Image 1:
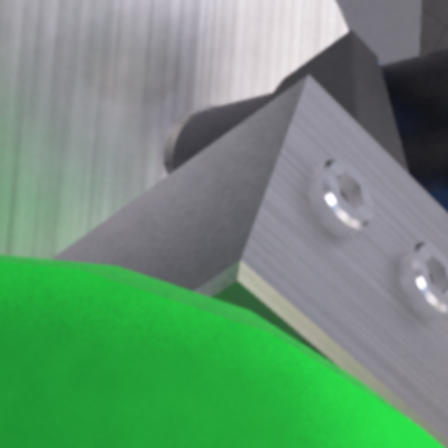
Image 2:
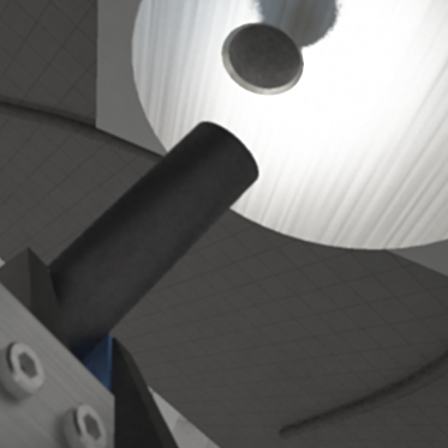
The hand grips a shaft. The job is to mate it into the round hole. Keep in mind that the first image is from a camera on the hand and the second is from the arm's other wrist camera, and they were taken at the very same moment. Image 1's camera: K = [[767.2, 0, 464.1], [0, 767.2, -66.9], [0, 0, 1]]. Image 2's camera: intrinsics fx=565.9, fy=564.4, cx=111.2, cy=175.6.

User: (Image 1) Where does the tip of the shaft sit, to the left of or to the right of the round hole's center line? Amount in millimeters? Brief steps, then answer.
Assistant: Tip at [219, 155], round hole at [207, 152]
Gap along the axis ≈ 25.6 mm
Pushed straight in, it lands at [193, 130]
Its miss has a component of 14.4 px to the left
Scale that way ≈ 5.31 px/mm
Offset = 14.4 / 5.31 = 2.7 mm
Final answer: left, 2.7 mm

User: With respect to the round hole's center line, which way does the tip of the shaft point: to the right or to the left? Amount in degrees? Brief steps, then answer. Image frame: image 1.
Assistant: Tip at [219, 155]
50 mm back along its center line: [412, 124]
If it were straight, that would be at [308, 242]
The difference has a component of 114.5 px to the right
At about 8.1 px/mm, that's 114.5 / 8.1 = 14.1 mm
Its back end leans asin(14.1 / 50) = 16° that way, so its tip points to the left
Final answer: left, 16 degrees

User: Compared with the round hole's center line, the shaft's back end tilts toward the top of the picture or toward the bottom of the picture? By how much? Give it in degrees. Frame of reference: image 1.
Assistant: up, 13 degrees

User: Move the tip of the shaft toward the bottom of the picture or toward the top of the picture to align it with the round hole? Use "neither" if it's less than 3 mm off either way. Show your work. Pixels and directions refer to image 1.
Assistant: Tip at [219, 155], round hole at [207, 152]
Gap along the axis ≈ 25.6 mm
Pushed straight in, it lands at [193, 130]
Its miss has a component of 23.7 px toward the top of the picture
Scale that way ≈ 5.15 px/mm
Offset = 23.7 / 5.15 = 4.6 mm
Final answer: down
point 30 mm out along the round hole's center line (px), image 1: [241, 187]
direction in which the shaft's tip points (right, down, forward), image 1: [-0.69, 0.27, 0.67]
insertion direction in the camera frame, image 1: [-0.48, 0.06, 0.88]
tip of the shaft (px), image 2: [226, 152]
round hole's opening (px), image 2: [261, 60]
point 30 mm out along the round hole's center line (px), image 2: [207, 145]
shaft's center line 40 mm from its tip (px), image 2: [79, 297]
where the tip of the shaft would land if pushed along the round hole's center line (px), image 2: [269, 81]

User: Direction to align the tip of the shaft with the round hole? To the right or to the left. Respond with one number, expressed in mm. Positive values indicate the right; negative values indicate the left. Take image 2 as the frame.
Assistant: -3.8

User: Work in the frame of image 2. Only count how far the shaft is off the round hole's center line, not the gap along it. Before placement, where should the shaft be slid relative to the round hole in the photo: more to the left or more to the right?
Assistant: It should be slid more to the left.

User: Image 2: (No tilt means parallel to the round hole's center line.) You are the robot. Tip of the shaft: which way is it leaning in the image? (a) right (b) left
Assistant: a

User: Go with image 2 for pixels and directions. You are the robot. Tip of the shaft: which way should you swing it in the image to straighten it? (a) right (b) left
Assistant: b
